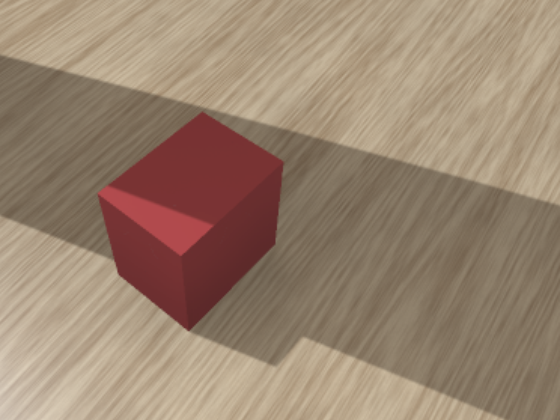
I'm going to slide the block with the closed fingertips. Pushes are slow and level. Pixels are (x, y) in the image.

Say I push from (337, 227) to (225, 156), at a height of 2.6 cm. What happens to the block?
It slides, and turns counterclockwise by about 50° (seen from above).
